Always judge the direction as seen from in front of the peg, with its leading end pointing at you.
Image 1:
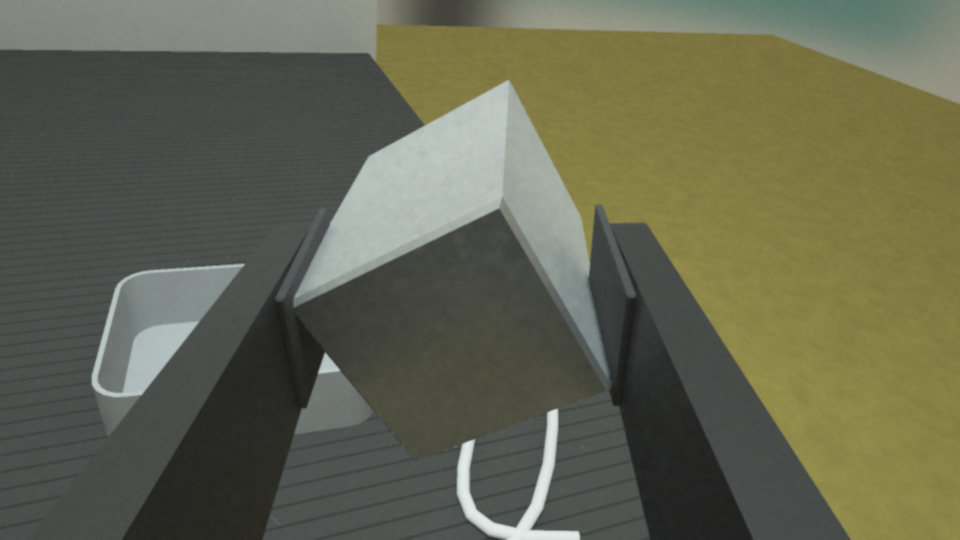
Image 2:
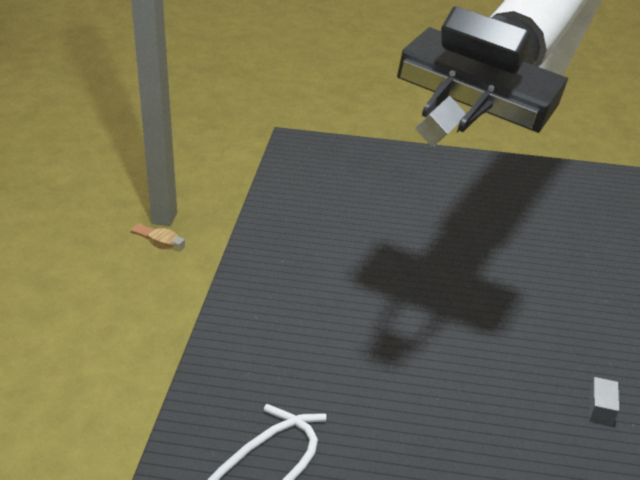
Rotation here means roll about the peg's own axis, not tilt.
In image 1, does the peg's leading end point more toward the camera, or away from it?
Away
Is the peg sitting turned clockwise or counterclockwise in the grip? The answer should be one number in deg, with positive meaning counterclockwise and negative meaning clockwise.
-28.5
